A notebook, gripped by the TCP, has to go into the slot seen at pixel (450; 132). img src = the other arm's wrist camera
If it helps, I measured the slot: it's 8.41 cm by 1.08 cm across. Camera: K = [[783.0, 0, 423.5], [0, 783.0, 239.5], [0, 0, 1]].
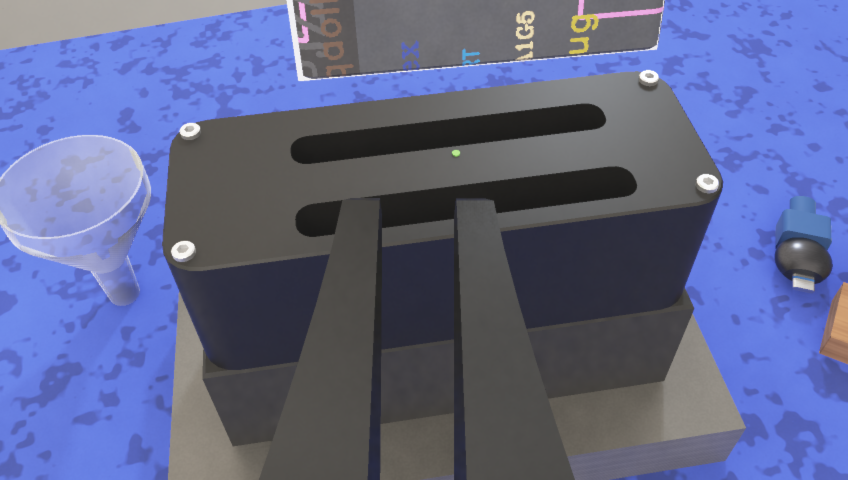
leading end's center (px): [480, 58]
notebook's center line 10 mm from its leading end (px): [480, 15]
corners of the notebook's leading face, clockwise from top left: [303, 67], [646, 37], [656, 49], [303, 80]
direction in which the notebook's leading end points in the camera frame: [0.04, 0.80, 0.60]
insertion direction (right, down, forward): [0.02, 0.65, 0.76]
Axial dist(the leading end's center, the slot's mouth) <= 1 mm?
no
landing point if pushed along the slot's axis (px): [476, 156]
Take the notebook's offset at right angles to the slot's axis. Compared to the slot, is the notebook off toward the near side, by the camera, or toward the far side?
Toward the near side, 8.7 mm.
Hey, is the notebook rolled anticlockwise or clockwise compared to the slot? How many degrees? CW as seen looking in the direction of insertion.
clockwise, 1°
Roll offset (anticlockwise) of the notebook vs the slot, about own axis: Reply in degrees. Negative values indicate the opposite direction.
-1
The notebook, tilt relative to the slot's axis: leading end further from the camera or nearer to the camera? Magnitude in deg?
nearer, 12°
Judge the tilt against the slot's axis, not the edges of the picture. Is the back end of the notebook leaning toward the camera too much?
No
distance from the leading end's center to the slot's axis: 11.1 mm
